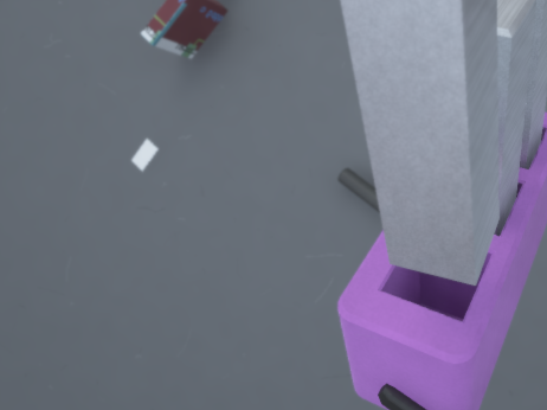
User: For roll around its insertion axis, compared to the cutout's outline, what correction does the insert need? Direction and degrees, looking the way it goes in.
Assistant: Clockwise 4°

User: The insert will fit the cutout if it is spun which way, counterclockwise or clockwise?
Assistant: clockwise

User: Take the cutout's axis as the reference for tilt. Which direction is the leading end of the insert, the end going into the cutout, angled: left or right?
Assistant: right

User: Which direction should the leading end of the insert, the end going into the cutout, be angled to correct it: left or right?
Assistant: left

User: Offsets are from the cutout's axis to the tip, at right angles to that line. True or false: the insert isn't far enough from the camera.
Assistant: True

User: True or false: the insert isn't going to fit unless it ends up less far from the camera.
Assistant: False

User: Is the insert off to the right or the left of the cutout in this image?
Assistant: The right
